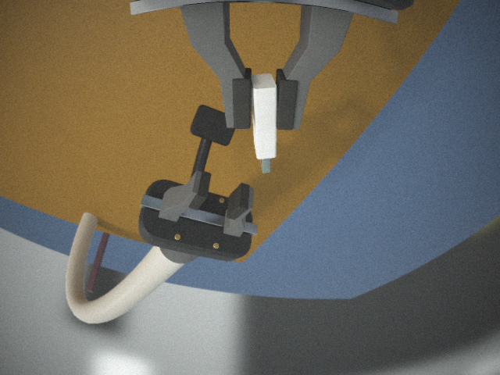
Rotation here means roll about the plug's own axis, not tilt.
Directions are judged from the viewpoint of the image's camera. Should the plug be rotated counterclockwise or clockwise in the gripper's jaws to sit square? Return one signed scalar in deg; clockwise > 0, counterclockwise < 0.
7
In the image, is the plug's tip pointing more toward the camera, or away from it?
Away
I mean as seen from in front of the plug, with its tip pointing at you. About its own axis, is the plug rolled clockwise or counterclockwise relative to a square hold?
Clockwise
